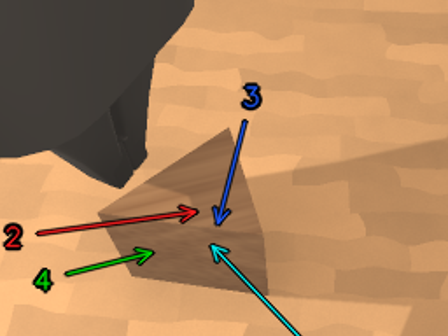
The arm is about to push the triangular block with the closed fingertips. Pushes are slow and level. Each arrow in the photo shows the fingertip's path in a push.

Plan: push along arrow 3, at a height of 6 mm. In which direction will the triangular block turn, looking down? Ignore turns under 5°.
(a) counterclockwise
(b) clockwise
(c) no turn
b
